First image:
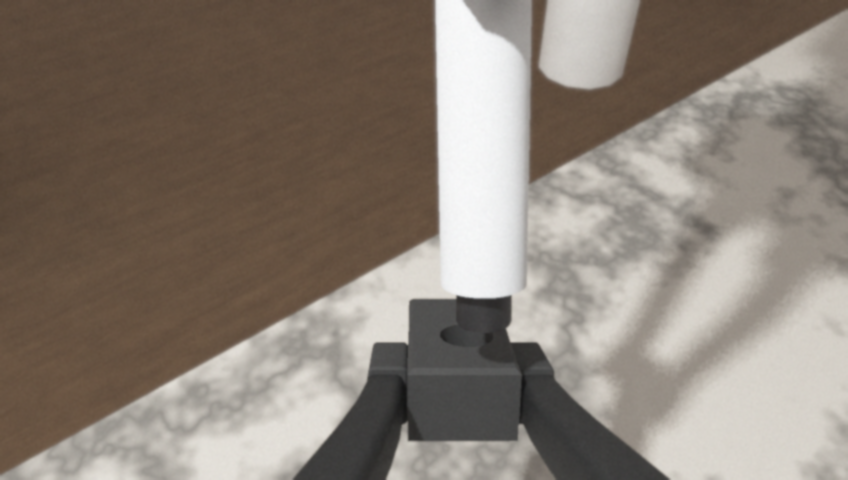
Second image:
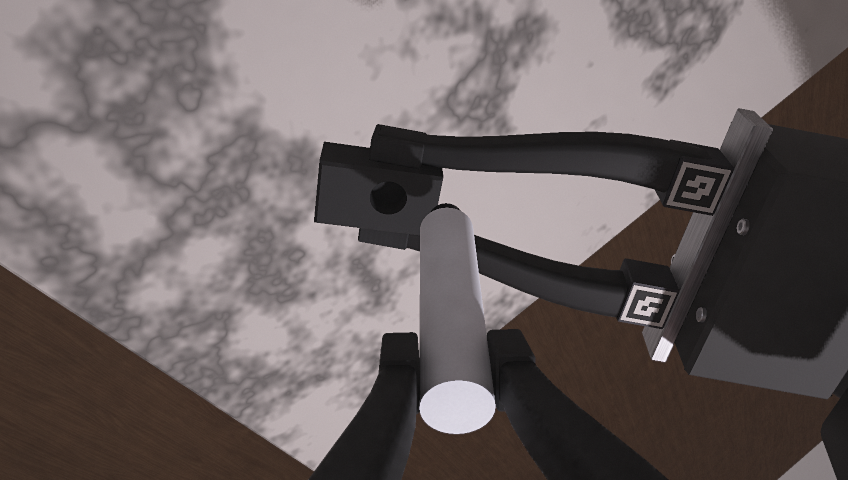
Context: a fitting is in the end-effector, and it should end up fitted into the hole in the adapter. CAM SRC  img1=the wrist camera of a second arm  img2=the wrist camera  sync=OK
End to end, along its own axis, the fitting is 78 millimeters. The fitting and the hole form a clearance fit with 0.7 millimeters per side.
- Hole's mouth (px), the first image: [466, 335]
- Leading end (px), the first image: [483, 322]
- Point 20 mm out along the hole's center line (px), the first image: [469, 248]
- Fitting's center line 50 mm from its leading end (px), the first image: [483, 49]
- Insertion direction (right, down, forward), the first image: [-0.01, 0.96, 0.28]
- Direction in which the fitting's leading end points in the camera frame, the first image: [0.02, 0.97, 0.26]
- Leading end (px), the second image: [445, 217]
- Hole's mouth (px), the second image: [388, 198]
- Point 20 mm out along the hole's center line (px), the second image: [387, 229]
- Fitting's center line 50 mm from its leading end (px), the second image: [452, 321]
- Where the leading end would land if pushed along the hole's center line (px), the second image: [443, 200]
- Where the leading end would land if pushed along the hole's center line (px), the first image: [482, 373]
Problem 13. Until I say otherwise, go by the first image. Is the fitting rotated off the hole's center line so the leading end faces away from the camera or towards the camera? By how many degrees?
Towards, 1°
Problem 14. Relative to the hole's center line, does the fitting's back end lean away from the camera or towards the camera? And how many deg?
Away, 1°
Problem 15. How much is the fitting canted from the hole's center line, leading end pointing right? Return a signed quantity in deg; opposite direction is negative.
2
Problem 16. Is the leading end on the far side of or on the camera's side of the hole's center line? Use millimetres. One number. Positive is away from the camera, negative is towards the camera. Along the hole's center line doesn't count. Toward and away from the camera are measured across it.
-18
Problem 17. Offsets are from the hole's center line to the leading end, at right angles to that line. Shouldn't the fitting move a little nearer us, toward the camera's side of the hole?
No
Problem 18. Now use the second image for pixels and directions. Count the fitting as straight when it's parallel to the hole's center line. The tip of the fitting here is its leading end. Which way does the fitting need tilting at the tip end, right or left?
Left
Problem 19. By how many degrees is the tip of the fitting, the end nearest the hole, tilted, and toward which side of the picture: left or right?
2° to the right
